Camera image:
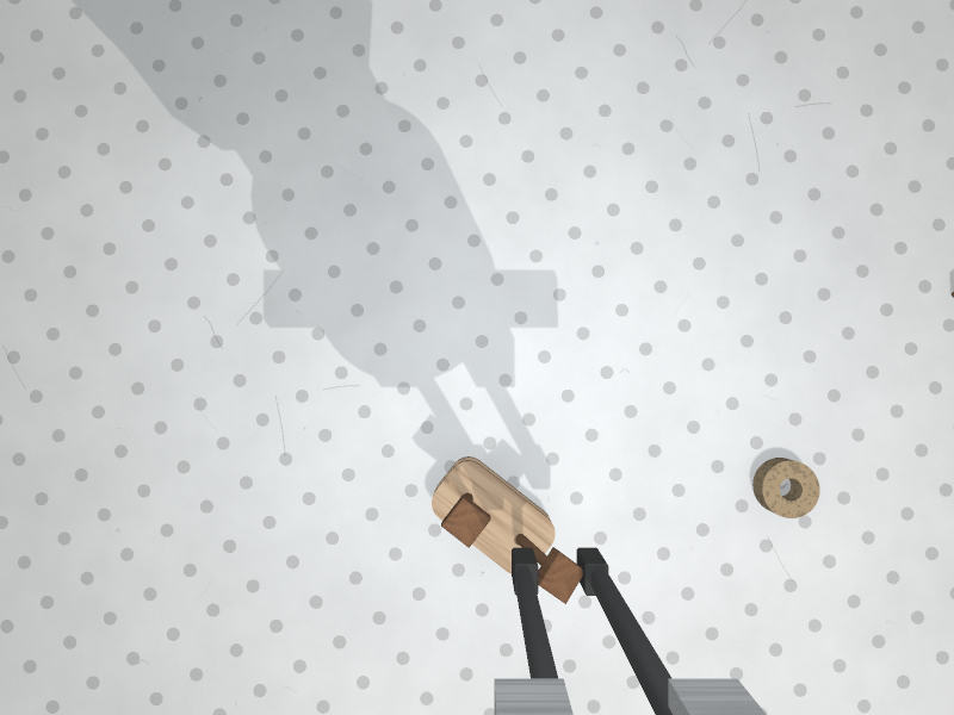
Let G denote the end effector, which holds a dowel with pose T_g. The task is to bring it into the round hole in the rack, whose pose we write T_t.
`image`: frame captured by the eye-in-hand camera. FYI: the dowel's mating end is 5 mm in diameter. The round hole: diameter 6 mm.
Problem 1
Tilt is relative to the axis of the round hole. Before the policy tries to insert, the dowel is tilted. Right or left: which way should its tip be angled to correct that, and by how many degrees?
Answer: Right, 17 degrees

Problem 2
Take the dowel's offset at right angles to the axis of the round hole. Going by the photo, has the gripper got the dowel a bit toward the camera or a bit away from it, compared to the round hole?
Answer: A bit toward the camera, 1.5 mm.

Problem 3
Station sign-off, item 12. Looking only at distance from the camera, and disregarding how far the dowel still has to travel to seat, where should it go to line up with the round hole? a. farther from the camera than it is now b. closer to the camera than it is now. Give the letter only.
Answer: a

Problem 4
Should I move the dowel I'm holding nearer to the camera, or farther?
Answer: I should move it farther.
